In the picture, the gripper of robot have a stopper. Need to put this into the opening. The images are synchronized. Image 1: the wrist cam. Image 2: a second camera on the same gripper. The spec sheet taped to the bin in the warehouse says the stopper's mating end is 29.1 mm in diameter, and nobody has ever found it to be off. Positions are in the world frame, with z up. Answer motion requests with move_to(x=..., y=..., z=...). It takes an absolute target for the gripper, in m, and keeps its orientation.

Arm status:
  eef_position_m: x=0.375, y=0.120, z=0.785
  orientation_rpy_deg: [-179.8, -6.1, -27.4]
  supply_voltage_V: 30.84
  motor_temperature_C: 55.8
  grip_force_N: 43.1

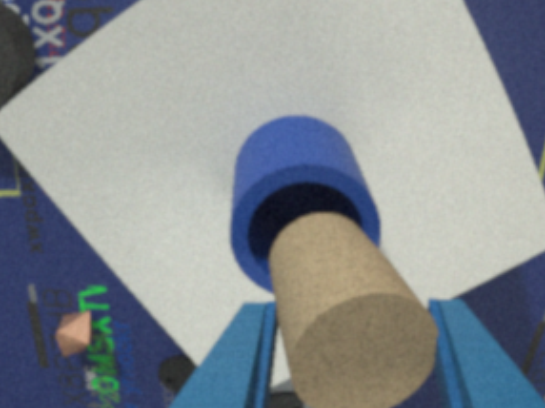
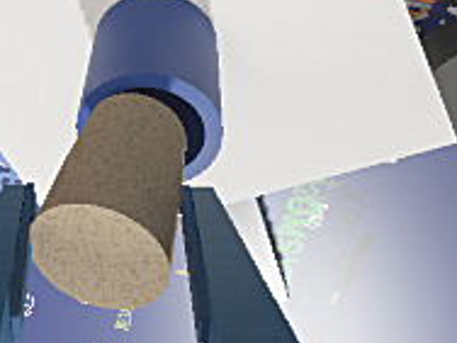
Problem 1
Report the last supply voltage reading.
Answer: 30.84 V
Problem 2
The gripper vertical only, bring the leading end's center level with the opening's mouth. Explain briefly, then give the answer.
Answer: Now at x=0.375, y=0.120, z=0.785
Move by x=0.000, y=0.000, z=-0.005
x: 0.375 + 0.000 = 0.375
y: 0.120 + 0.000 = 0.120
z: 0.785 - 0.005 = 0.780
Final answer: move_to(x=0.375, y=0.120, z=0.780)
